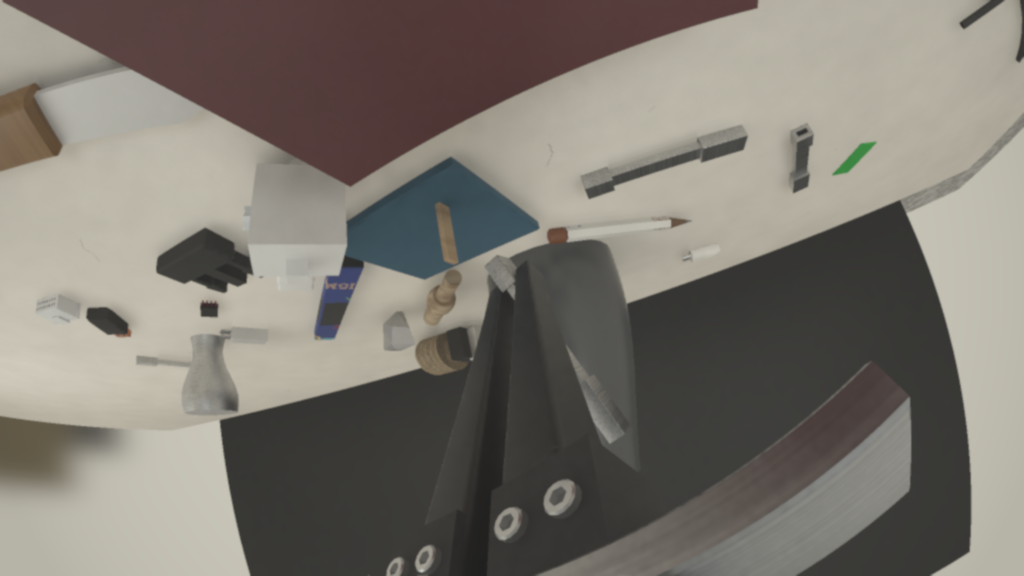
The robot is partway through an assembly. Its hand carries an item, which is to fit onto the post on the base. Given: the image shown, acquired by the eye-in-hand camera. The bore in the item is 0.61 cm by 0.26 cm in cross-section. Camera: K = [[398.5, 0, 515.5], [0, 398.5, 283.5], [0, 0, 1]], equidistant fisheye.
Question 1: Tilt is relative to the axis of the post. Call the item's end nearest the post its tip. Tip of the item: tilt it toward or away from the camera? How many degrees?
Toward, 4°

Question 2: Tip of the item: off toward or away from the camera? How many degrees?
Away, 4°

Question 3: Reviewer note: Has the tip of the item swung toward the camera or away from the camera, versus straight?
The tip has swung 4° away from the camera.

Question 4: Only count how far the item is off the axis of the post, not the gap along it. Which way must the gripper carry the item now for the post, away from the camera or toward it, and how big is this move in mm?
Toward the camera, 4.4 mm.

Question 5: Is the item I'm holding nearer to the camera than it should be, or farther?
It's farther than it should be.

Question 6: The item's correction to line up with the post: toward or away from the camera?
Toward

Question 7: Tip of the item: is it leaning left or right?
Left.

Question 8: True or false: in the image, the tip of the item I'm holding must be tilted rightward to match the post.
True

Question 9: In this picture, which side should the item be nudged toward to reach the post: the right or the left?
It should be nudged toward the left.
